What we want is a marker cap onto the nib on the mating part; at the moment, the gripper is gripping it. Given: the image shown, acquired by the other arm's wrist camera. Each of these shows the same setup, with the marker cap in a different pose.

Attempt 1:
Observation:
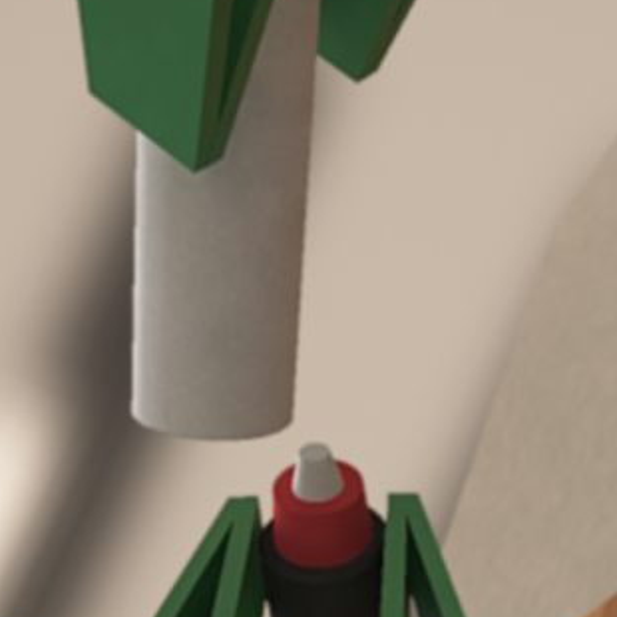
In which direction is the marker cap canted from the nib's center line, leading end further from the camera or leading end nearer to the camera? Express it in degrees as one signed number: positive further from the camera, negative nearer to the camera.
-17
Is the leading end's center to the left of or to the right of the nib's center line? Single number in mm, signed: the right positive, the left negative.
-10.0
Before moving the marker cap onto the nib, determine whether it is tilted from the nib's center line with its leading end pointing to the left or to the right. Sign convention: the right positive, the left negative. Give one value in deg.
-11
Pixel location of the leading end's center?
(213, 416)
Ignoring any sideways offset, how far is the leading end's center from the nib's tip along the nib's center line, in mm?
12.4 mm

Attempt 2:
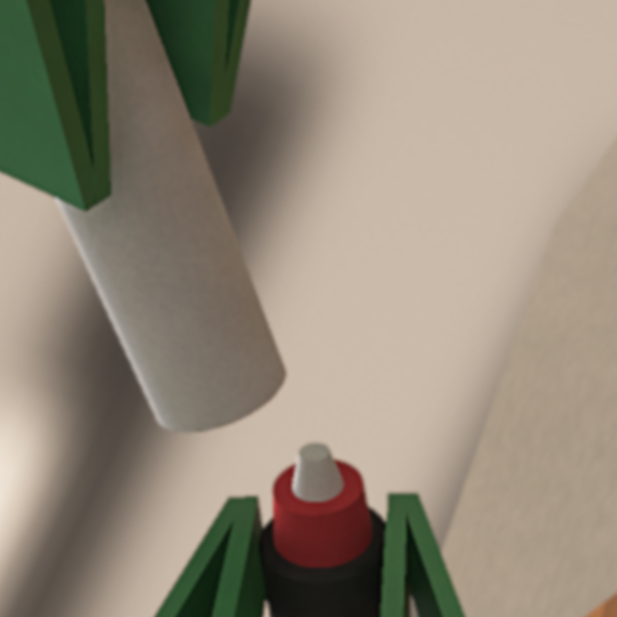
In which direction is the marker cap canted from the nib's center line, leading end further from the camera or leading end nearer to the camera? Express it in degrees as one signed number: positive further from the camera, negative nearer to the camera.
-6
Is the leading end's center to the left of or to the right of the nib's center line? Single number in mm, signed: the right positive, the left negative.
-9.5
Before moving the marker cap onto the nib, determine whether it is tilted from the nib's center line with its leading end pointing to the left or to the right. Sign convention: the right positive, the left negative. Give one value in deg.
12
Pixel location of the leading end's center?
(222, 394)
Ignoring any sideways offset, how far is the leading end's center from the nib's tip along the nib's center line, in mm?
3.5 mm

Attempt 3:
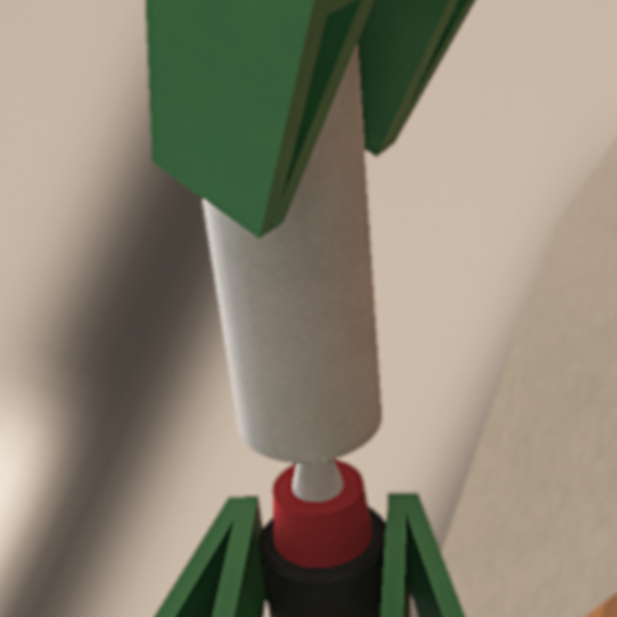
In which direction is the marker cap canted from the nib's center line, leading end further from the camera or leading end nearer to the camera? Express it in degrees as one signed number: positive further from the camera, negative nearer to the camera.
0
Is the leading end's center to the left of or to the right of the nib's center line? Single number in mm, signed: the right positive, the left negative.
0.0
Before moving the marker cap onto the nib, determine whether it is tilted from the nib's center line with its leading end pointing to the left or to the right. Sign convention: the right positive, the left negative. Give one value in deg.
0
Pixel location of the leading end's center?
(310, 421)
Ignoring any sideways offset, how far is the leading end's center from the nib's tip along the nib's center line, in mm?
4.1 mm

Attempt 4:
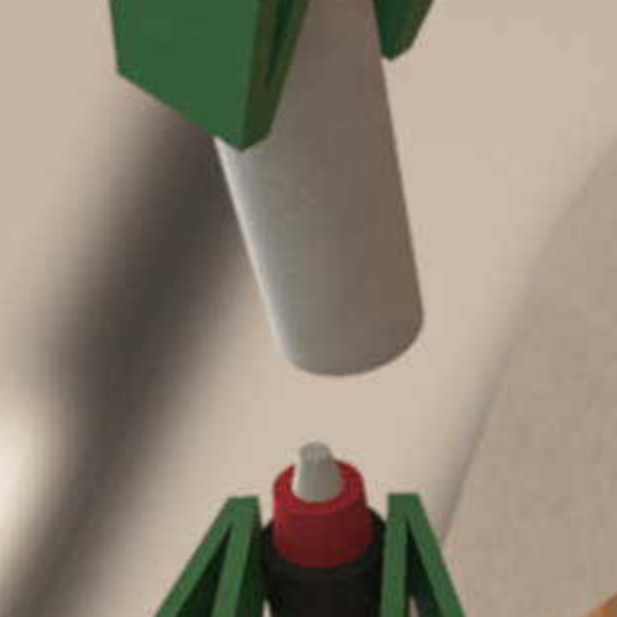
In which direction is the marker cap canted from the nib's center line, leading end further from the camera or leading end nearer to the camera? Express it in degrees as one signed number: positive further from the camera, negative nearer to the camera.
11
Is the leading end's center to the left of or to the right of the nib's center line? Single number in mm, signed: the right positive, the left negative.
5.2
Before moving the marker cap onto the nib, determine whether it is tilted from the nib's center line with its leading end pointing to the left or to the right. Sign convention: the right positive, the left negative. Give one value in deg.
7
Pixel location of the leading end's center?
(349, 325)
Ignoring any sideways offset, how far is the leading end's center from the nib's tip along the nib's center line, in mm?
16.0 mm

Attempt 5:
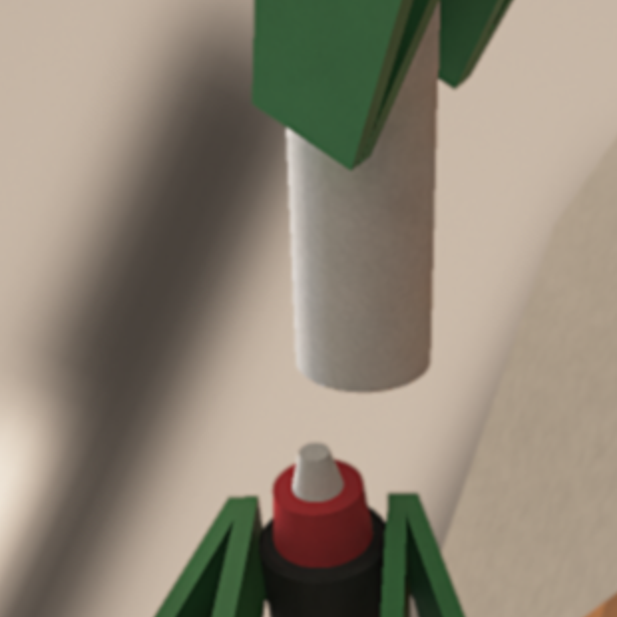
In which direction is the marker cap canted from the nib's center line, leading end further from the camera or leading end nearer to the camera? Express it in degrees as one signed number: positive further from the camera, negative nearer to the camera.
-5
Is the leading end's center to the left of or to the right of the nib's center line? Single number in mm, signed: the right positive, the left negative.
6.7
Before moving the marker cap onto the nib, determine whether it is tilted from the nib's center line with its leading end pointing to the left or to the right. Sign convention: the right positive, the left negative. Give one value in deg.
-4
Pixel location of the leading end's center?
(363, 361)
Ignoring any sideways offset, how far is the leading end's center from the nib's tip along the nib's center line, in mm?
4.1 mm

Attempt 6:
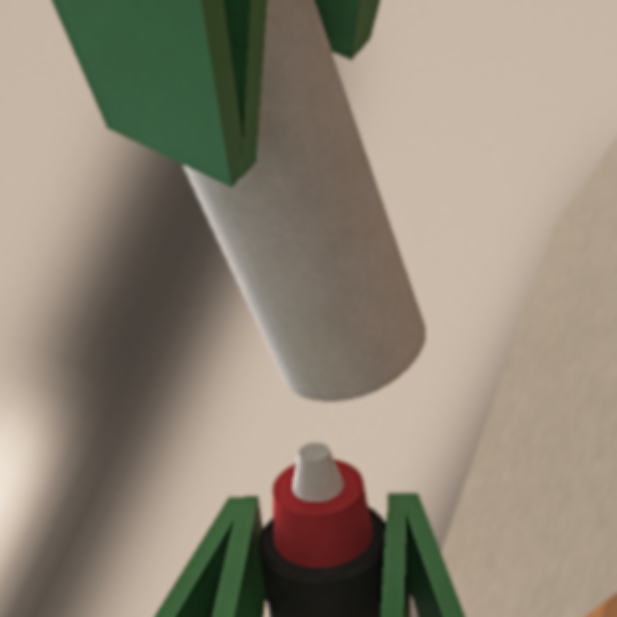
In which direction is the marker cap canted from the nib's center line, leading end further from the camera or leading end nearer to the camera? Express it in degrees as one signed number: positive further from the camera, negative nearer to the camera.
6
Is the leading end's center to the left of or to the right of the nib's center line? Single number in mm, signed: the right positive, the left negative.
5.3
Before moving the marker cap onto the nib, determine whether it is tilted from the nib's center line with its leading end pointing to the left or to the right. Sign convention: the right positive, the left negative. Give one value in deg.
14
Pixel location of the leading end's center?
(353, 351)
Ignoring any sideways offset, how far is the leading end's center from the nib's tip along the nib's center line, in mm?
14.0 mm
